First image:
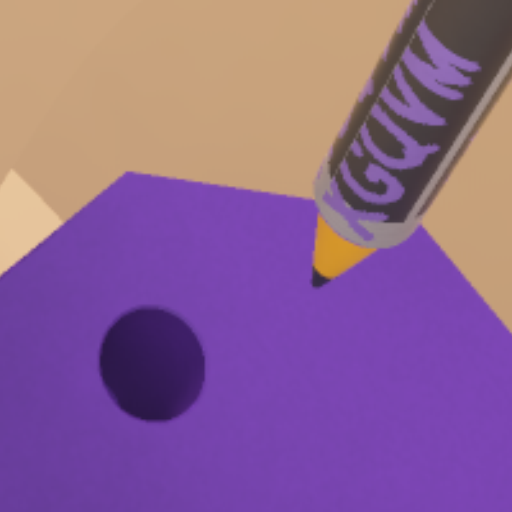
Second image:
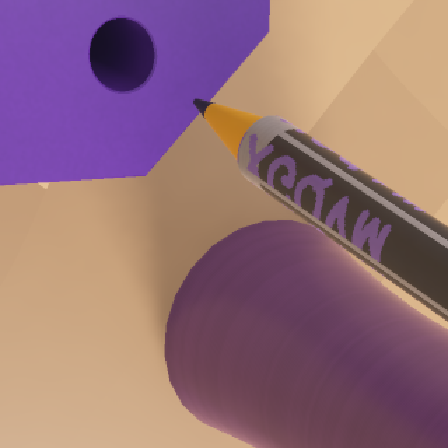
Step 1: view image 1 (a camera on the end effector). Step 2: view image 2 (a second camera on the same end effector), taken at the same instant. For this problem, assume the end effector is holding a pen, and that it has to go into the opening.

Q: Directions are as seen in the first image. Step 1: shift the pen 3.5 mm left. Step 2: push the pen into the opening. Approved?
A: Not yet. Tilt the pen's rear end 7.2° right and 10.1° down in the image, pivoting on its leading end. Then make that move, and guide it straight in.
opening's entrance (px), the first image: (154, 363)
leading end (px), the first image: (316, 283)
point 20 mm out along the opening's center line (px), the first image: (239, 302)
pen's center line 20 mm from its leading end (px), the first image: (392, 155)
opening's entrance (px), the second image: (123, 55)
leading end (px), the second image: (196, 101)
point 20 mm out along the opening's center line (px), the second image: (193, 87)
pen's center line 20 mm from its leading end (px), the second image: (298, 171)
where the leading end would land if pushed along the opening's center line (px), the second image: (99, 55)
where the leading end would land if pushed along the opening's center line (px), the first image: (192, 368)
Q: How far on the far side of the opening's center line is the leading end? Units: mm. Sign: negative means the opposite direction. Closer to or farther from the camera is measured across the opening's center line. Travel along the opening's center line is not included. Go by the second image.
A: -3.3
